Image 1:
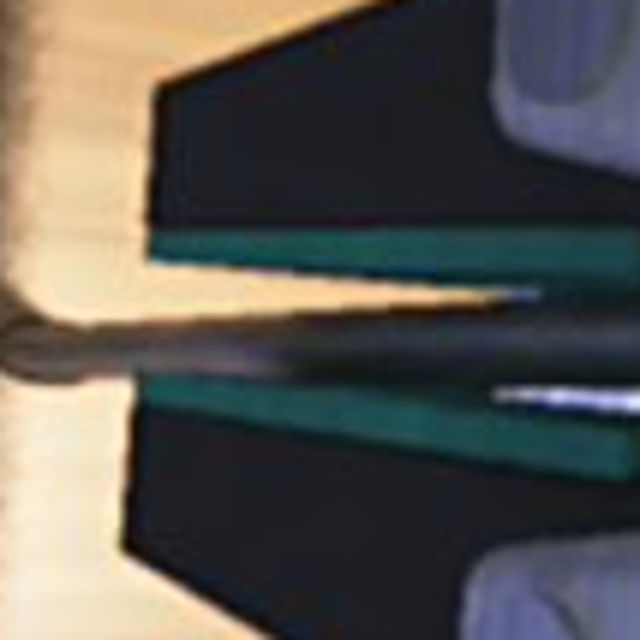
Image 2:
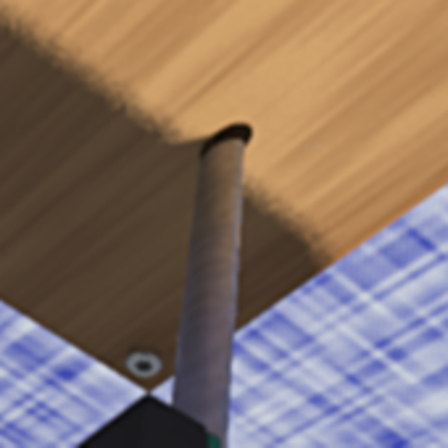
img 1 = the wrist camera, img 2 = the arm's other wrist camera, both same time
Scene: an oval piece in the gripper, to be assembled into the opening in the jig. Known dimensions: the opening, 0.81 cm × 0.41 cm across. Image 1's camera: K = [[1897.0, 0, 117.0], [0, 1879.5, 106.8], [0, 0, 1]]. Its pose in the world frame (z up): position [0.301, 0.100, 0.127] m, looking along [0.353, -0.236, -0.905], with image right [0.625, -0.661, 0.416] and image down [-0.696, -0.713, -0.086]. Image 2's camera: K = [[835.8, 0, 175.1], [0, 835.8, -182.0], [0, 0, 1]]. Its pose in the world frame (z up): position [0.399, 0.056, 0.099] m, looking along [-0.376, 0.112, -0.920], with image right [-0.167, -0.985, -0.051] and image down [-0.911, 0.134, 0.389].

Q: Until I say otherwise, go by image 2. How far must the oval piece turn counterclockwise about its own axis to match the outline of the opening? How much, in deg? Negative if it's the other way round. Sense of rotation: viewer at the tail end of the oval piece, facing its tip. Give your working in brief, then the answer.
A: Across its tip, its midline runs from [211, 149] to [231, 164]
Matched to the opening, that would run from [211, 149] to [231, 164]
So it's rolled about 0°
=> 0
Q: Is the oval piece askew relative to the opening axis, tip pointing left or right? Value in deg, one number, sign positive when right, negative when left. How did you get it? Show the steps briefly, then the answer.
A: Tip at [221, 156]
20 mm back along its center line: [206, 324]
If it were straight, that would be at [221, 321]
The difference has a component of 14.8 px left
At about 10.8 px/mm, that's 14.8 / 10.8 = 1.4 mm
Its tail end leans asin(1.4 / 20) = 4° that way, so its tip points right
=> +4
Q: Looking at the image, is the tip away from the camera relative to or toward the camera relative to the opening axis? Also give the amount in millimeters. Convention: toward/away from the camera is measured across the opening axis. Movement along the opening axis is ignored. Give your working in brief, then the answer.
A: Image 2: tip at [221, 156], opening at [225, 144]
Image 1: tip at [50, 352], opening at [51, 352]
Let g be the gap along the axis, d the offset away from image 2's camera, and s the offset to the right in image 2
s ≈ -0.5 mm
In image 2 it looks 1.4 mm out along the axis: 0.7 g + 0.72 d = 1.4
In image 1 it looks 0.0 mm out along the axis: 0.39 g - 0.67 d + 0.64 s = 0.0
Solving: g = 1.6 mm, d = 0.4 mm
=> away, 0.4 mm
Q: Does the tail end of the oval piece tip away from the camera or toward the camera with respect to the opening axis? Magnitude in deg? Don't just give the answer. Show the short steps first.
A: If it were straight, the oval piece would be seen about 45° from end-on
It's seen about 47° from end-on
Its tail end leans 47 - 45 = 2° away from the camera, so its tip points toward the camera
=> away, 2°
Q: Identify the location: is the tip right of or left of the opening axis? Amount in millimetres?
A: left, 0.5 mm
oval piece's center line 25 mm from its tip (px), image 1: [231, 349]
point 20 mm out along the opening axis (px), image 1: [209, 365]
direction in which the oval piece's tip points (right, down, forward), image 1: [-0.36, 0.13, 0.93]
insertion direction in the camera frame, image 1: [-0.42, 0.09, 0.91]
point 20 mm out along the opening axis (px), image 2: [226, 303]
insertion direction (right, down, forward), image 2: [0.05, -0.39, 0.92]
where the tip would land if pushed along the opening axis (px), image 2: [221, 147]
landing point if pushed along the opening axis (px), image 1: [40, 351]
